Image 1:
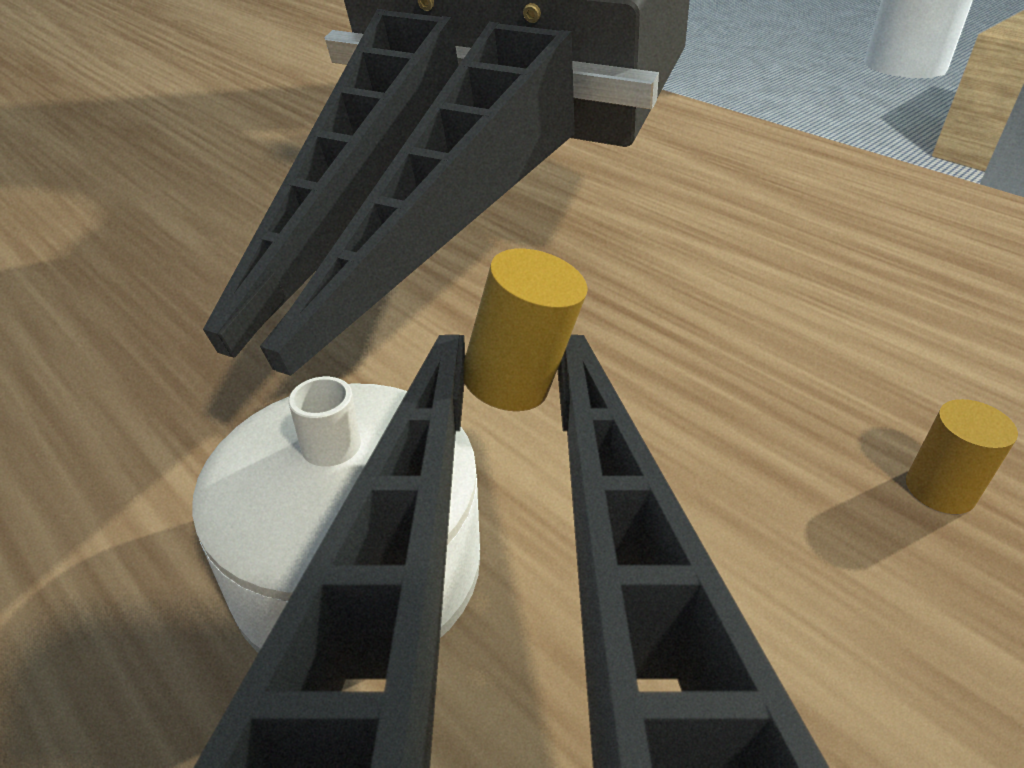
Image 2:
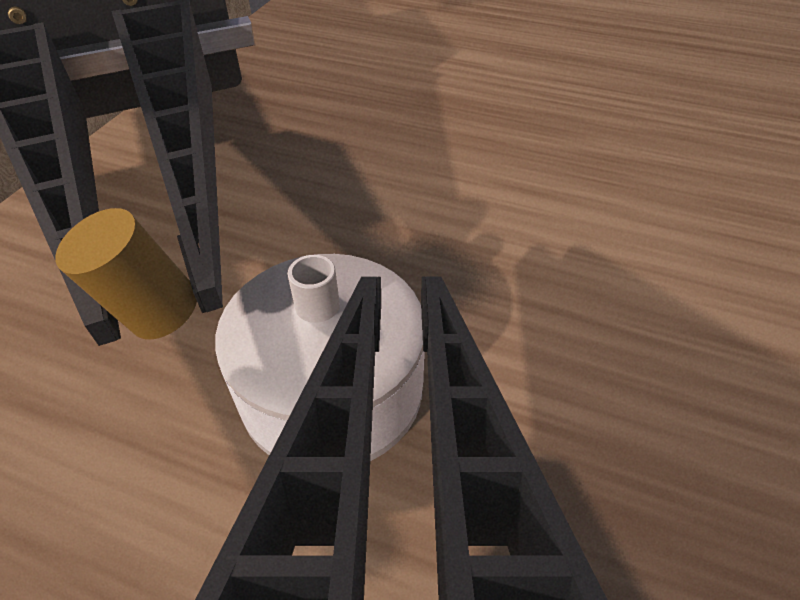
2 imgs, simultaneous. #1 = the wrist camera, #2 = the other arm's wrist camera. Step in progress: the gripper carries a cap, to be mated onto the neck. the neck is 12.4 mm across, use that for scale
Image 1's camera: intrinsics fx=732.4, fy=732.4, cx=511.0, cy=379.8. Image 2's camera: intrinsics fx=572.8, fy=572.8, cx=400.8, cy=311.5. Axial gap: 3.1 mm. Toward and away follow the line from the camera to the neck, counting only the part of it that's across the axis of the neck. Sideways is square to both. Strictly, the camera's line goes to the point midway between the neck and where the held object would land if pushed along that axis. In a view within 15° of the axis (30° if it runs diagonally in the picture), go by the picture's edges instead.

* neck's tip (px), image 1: (320, 395)
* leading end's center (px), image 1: (505, 380)
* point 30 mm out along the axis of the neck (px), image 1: (290, 265)
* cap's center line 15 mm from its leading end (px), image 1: (524, 321)
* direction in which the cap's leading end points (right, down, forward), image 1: [-0.25, 0.74, 0.63]
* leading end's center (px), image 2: (164, 308)
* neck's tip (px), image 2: (311, 270)
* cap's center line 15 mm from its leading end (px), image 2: (125, 269)
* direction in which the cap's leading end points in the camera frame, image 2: [0.24, 0.56, 0.79]
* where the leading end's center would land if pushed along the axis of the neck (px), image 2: (168, 317)
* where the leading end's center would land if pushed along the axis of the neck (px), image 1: (505, 392)
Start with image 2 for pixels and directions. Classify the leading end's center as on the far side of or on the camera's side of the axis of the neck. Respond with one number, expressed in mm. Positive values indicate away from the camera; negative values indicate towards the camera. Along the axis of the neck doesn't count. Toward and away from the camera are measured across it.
-1.8
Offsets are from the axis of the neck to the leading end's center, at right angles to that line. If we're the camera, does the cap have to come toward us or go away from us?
away from us
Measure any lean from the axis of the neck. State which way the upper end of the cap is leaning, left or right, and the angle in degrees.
Left, 14 degrees
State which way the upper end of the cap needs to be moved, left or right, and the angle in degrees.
Right, 14 degrees
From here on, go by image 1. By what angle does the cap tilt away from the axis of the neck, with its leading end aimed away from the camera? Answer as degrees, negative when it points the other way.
3
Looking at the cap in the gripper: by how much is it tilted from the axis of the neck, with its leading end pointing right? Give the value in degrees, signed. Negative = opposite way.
-14
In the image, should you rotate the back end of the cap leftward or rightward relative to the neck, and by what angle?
Leftward, 14°
